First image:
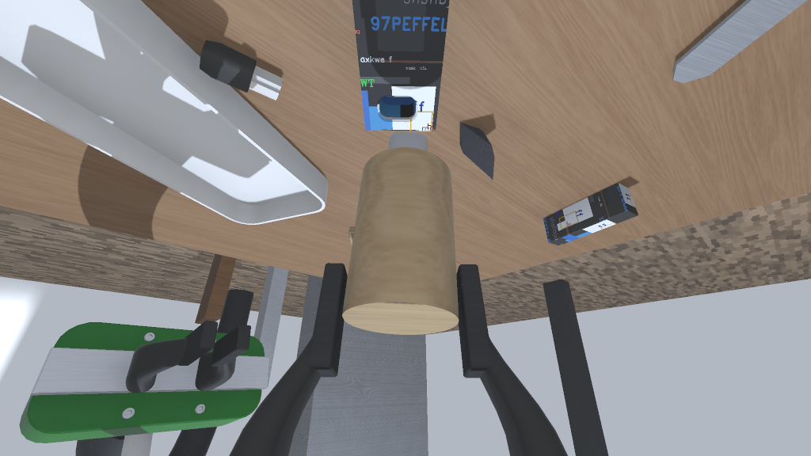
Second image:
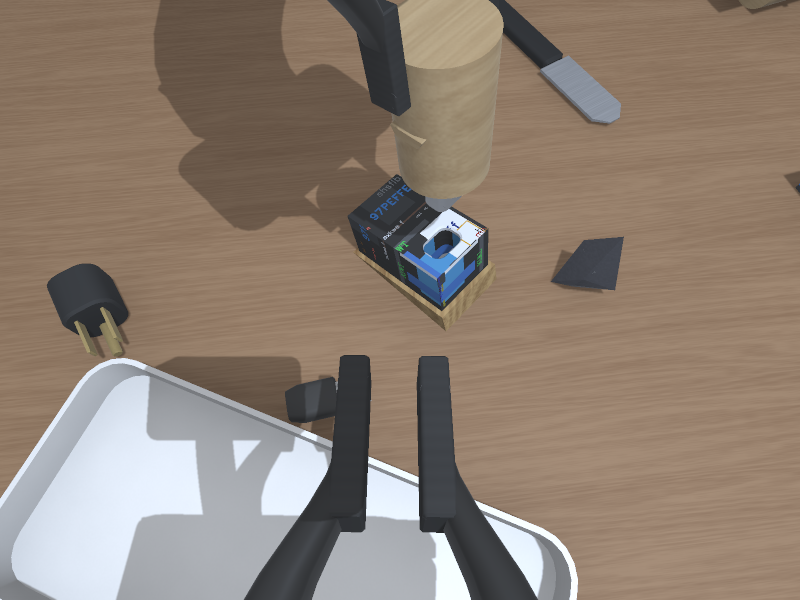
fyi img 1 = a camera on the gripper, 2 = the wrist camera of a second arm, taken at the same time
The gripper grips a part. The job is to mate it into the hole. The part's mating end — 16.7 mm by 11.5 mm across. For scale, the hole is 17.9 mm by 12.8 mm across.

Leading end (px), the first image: (408,142)
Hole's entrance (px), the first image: (397,109)
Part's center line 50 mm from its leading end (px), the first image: (403,241)
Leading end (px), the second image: (444,196)
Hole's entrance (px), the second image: (441,241)
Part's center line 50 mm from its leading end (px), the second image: (442,104)
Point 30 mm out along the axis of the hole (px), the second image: (436,197)
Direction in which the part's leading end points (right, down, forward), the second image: [0.09, 0.45, 0.89]
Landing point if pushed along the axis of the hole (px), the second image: (448,234)
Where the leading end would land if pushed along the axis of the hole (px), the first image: (408,108)

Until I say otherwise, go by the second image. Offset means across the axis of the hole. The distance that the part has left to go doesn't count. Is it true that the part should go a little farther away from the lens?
No

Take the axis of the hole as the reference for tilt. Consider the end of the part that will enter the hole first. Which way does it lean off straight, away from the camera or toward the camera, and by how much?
Away from the camera, 5.0°

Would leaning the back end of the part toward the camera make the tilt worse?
Yes

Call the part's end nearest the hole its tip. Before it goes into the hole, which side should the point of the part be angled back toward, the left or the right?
It should be angled back toward the right.

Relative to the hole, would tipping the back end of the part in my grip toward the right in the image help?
No

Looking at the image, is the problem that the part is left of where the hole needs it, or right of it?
It's right of it.

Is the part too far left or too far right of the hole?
right

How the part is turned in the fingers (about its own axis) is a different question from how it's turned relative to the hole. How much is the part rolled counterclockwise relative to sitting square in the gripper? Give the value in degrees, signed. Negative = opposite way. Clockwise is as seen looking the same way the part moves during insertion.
+0.1

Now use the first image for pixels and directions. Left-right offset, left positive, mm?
-5.1 mm

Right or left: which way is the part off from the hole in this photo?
It's off to the right.
